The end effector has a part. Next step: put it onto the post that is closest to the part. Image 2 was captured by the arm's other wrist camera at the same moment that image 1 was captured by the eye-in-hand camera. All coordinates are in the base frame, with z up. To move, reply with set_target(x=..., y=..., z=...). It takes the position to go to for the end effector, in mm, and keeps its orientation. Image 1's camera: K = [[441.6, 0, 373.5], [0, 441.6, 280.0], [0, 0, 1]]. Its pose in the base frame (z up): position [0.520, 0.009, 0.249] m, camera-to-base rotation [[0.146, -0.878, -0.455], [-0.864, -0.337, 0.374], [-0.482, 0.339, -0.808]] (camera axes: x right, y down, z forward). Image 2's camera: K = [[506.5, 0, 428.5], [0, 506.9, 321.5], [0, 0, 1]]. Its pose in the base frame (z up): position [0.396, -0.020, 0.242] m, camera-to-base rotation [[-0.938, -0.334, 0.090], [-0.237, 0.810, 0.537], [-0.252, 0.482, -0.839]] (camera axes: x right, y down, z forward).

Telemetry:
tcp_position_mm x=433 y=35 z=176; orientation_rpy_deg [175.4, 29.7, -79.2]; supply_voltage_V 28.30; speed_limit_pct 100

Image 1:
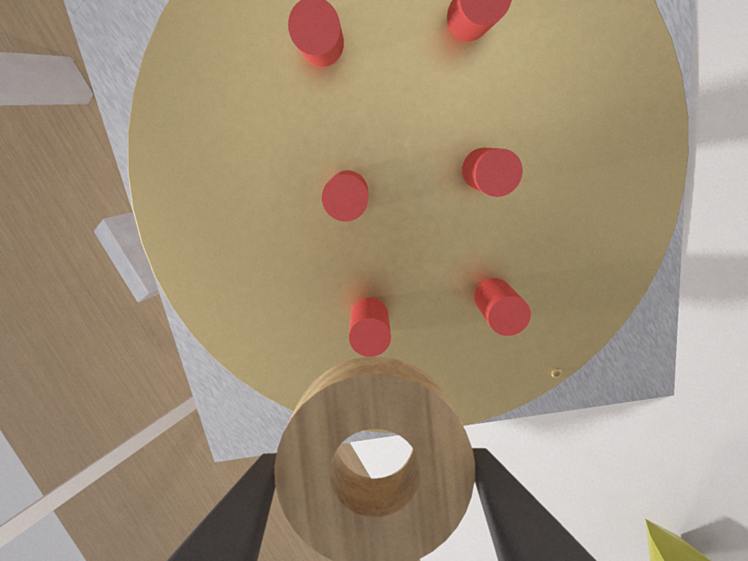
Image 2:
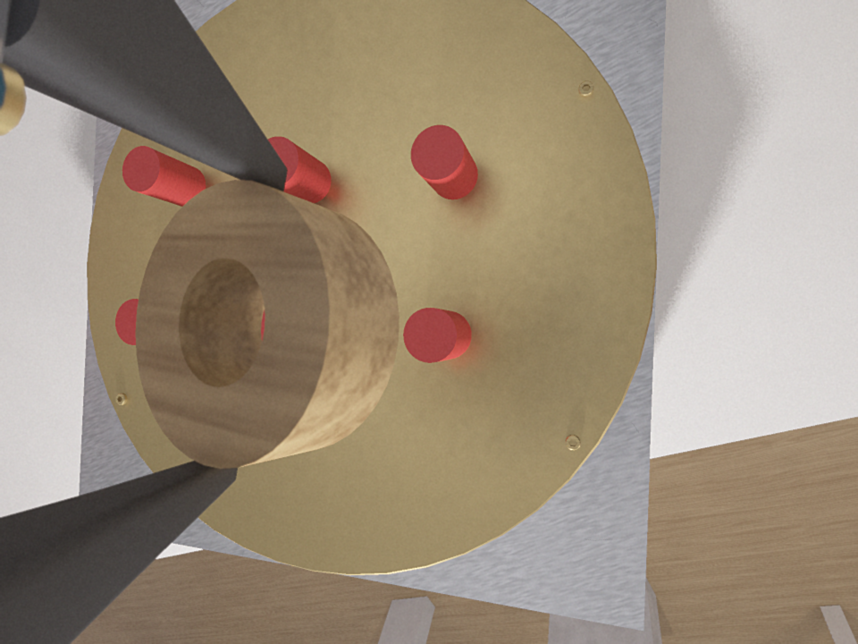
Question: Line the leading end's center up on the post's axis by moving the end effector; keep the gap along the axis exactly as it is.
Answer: set_target(x=428, y=35, z=177)
